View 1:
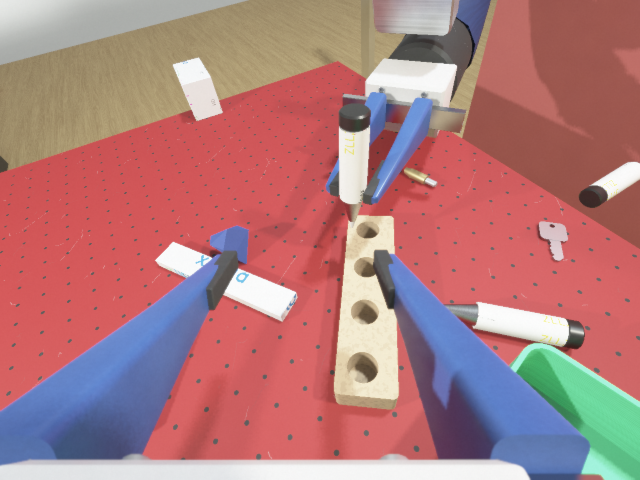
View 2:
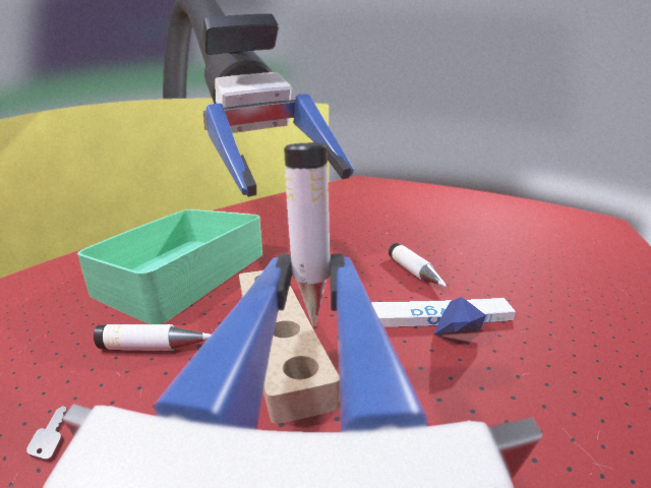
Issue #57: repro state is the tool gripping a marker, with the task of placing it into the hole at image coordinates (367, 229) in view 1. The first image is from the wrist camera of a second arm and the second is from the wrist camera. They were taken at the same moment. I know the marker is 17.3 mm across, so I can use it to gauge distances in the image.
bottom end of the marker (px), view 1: (352, 227)
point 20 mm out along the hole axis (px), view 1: (368, 211)
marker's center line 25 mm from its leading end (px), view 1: (352, 200)
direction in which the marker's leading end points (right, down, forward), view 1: [0.05, 0.68, 0.73]
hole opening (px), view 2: (300, 367)
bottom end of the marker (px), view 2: (314, 324)
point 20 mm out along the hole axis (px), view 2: (298, 335)
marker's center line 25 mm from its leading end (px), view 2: (311, 282)
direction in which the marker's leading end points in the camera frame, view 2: [0.03, 0.92, 0.40]
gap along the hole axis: 1.6 cm
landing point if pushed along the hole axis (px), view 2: (315, 349)
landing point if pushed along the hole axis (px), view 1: (352, 241)
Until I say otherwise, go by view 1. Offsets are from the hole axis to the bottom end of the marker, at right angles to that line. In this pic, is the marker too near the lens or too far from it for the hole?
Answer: Too near
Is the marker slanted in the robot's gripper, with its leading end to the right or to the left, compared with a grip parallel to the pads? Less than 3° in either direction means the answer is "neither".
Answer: neither
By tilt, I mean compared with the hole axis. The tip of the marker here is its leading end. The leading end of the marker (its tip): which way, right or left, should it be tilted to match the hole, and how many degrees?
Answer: Right, 2°
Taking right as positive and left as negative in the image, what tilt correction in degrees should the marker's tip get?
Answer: 2°
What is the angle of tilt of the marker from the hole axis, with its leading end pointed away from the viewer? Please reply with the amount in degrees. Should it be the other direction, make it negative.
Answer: -3
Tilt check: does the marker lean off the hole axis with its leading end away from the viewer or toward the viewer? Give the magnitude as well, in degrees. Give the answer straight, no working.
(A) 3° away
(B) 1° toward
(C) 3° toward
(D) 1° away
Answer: C
